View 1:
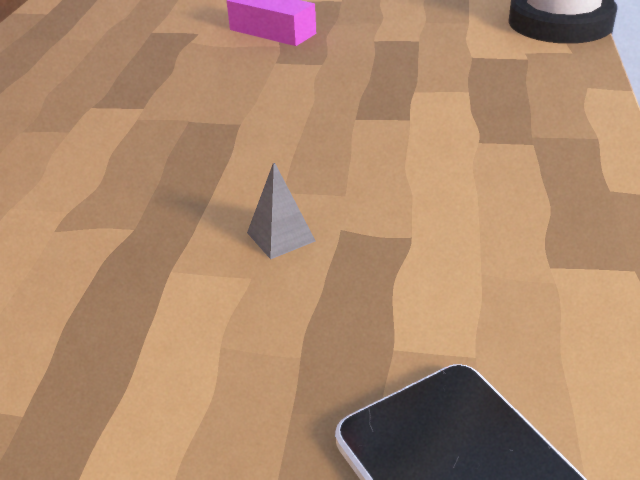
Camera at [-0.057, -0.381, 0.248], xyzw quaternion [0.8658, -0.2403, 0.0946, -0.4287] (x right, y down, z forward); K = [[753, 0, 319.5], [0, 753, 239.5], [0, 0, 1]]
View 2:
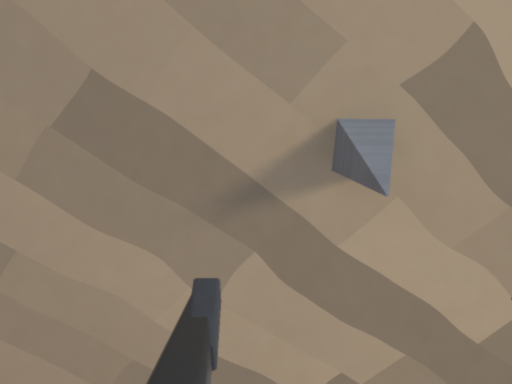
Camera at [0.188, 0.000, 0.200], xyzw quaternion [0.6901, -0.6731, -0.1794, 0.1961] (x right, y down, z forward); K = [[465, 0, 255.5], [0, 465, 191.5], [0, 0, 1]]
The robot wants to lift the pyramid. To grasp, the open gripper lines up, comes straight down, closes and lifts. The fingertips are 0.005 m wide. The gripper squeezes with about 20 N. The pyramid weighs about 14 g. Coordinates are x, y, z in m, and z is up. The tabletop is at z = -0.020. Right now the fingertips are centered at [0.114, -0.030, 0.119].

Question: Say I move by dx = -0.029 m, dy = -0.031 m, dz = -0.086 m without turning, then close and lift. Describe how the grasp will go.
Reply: The fingers miss it, and close on air.

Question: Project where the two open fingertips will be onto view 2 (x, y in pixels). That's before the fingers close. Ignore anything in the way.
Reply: [303, 201] and [464, 200]

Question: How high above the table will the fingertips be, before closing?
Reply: 0.053 m

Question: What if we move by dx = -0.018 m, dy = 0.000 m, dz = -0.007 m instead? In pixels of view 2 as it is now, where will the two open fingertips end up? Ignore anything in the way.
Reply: [222, 323] and [480, 320]

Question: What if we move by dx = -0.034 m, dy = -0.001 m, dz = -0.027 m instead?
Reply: [228, 312] and [442, 309]
